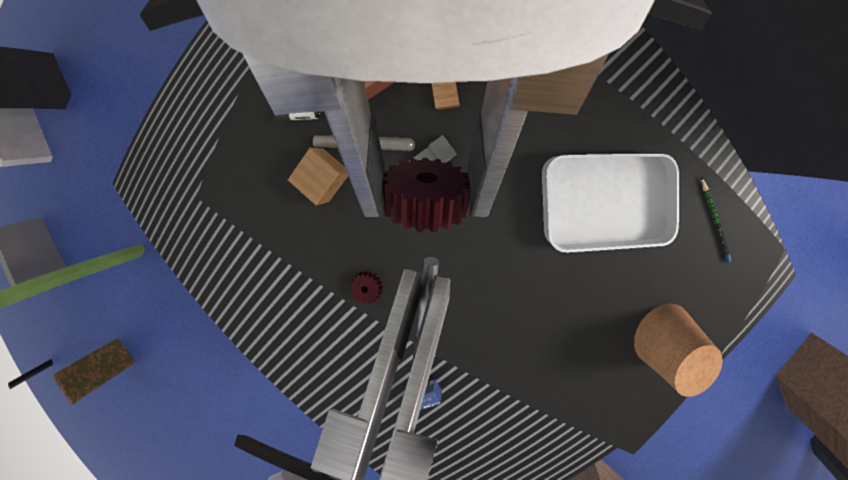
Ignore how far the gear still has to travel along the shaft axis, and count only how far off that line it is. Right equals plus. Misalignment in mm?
-4.9 mm
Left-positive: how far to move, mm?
-4.9 mm
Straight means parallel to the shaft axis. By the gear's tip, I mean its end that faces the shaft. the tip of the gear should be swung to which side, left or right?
left
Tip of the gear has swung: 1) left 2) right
2
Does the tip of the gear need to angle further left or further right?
Further left
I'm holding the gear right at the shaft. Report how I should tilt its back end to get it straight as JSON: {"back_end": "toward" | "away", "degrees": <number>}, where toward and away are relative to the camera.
{"back_end": "away", "degrees": 7}
